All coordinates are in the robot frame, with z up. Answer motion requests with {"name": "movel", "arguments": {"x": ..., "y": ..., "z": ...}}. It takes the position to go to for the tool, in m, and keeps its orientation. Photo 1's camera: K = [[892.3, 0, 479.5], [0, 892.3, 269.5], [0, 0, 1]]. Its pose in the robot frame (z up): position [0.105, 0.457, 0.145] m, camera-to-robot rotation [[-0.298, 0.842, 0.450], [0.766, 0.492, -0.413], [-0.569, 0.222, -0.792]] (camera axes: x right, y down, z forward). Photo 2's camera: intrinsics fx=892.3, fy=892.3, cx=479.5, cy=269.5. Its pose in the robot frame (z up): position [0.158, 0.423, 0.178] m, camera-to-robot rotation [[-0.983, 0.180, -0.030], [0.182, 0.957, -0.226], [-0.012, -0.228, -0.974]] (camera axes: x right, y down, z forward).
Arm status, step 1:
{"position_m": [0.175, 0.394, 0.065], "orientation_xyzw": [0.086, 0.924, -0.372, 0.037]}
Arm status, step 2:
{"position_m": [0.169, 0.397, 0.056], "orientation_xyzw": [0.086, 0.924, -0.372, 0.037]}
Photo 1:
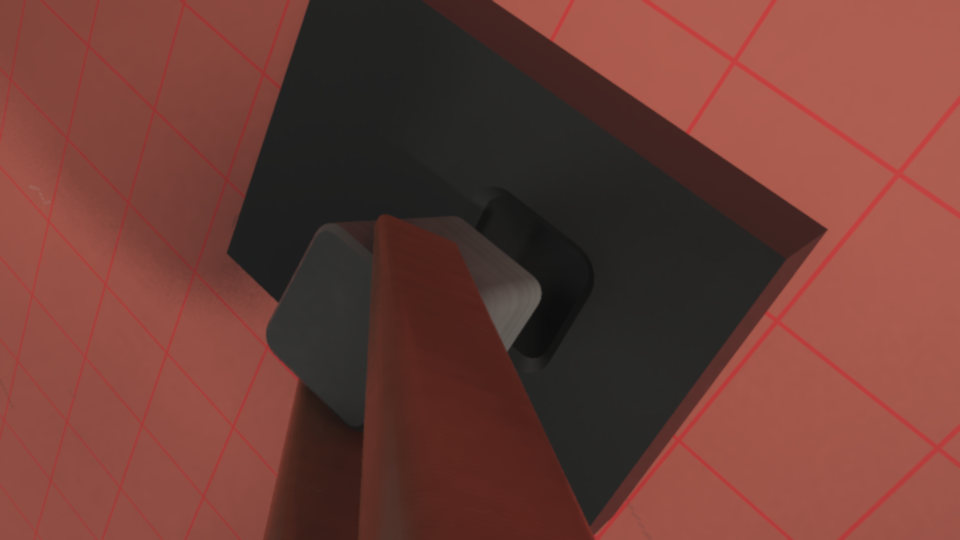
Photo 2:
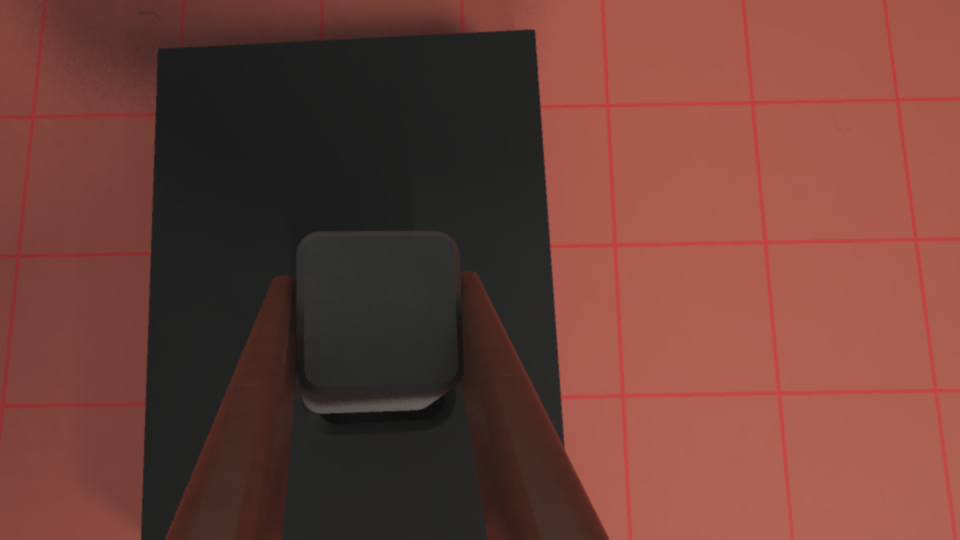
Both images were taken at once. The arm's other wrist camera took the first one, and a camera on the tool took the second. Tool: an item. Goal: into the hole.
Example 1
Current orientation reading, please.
[0.086, 0.924, -0.372, 0.037]
